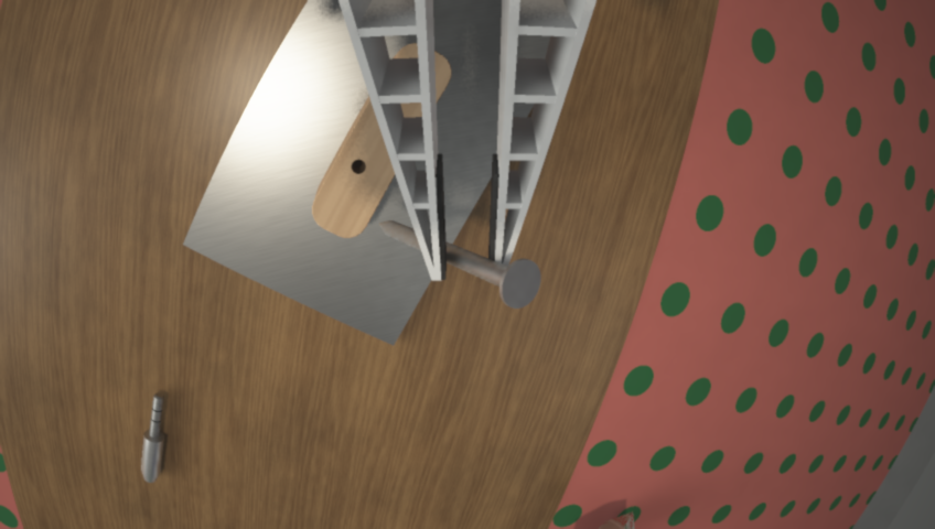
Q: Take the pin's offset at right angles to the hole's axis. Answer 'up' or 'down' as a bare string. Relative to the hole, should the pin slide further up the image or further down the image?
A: up
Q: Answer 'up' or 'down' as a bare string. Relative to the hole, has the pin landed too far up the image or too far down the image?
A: down
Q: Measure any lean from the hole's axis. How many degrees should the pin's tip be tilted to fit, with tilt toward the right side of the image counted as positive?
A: 21°
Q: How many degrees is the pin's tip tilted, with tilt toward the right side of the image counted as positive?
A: -21°
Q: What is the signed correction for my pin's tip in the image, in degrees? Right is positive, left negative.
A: 21°
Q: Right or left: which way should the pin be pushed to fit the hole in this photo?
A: It should be pushed to the left.
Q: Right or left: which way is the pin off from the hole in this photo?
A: It's off to the right.
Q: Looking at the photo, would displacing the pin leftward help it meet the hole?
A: Yes
